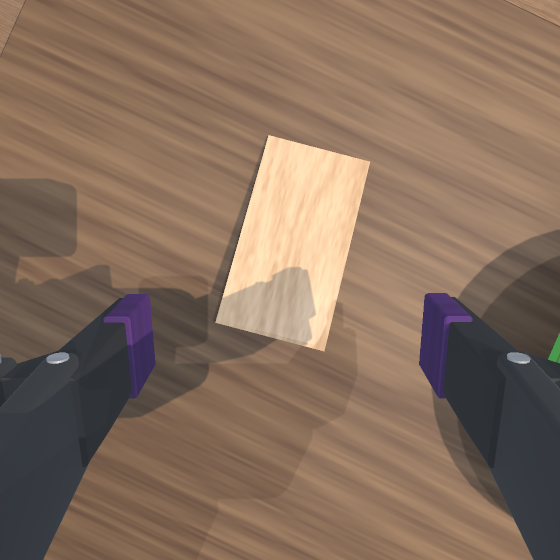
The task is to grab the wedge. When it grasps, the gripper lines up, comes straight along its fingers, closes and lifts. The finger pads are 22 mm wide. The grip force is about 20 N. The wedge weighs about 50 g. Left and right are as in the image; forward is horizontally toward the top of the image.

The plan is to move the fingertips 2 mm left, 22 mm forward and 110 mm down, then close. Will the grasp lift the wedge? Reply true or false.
true
